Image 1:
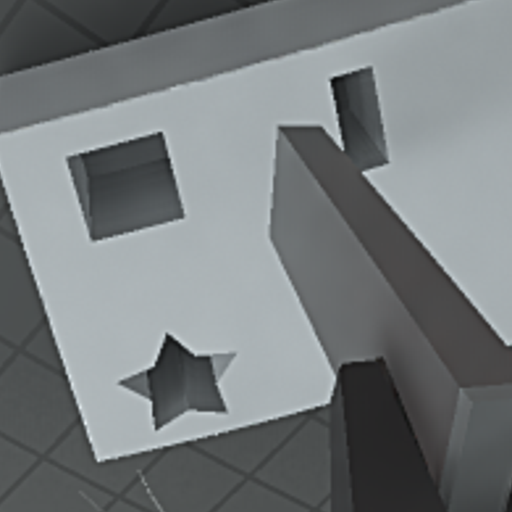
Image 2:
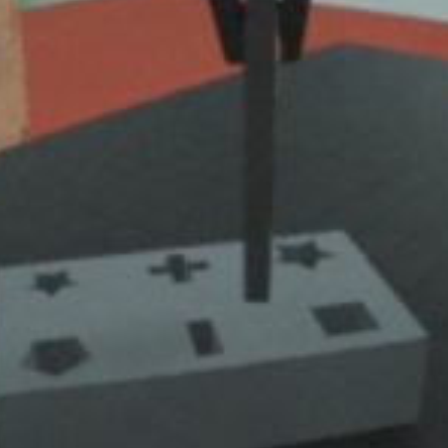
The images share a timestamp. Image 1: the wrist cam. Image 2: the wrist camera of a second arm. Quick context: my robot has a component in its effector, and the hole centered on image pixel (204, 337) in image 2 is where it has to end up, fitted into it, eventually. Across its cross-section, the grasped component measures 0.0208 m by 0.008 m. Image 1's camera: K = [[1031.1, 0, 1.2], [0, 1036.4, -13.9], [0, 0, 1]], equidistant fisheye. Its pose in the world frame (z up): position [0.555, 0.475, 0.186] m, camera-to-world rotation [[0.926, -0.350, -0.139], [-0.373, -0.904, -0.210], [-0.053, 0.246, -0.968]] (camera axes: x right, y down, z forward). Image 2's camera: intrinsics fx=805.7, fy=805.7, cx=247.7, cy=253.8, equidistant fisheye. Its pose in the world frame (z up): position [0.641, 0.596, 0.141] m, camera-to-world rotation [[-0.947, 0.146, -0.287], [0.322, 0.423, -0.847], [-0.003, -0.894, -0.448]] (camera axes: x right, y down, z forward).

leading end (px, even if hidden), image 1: [293, 180]
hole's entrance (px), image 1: [360, 122]
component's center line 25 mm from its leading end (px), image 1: [325, 229]
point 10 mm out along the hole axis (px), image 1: [374, 141]
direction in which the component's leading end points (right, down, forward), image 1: [0.07, -0.13, 0.99]
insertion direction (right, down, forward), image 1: [0.05, -0.25, 0.97]
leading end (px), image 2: [257, 284]
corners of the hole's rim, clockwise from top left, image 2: [185, 321], [210, 318], [224, 353], [196, 357]
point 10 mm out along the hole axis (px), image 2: [203, 310]
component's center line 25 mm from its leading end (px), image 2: [259, 215]
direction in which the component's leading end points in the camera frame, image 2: [-0.01, 0.84, 0.55]
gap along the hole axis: 17.5 mm
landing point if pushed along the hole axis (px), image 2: [257, 331]
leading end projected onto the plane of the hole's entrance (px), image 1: [275, 142]
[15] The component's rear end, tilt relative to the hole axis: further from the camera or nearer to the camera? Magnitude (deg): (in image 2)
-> 7° nearer
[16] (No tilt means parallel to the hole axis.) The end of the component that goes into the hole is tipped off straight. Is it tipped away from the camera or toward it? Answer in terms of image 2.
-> away
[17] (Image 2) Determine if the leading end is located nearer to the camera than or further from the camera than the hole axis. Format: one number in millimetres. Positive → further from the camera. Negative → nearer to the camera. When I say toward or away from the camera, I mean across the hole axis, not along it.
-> 2.7
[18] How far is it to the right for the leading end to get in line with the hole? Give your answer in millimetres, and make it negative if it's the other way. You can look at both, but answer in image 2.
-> -17.3
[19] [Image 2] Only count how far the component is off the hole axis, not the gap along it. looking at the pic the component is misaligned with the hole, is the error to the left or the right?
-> to the right
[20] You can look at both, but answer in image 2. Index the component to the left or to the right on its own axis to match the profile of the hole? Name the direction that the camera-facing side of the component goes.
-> right
